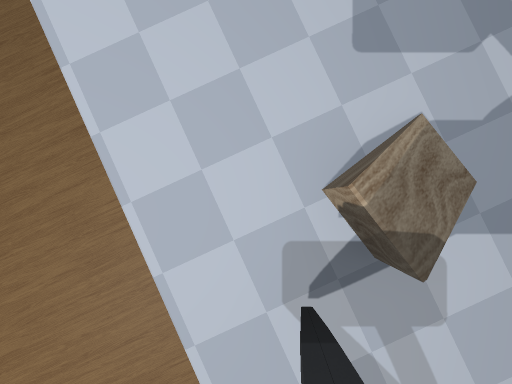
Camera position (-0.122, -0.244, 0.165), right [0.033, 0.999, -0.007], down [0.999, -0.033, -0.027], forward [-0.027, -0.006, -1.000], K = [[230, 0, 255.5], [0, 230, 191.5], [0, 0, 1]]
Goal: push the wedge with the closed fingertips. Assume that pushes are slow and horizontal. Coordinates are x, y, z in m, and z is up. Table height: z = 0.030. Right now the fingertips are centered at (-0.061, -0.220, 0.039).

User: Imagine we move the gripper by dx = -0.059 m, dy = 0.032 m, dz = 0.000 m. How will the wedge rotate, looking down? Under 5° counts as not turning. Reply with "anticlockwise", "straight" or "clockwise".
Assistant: clockwise

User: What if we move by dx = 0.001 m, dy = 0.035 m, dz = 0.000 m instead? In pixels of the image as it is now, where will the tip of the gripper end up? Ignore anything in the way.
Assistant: (372, 309)

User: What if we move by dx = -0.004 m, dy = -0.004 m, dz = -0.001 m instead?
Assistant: (297, 302)

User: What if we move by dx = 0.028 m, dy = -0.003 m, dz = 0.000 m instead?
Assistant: (303, 363)
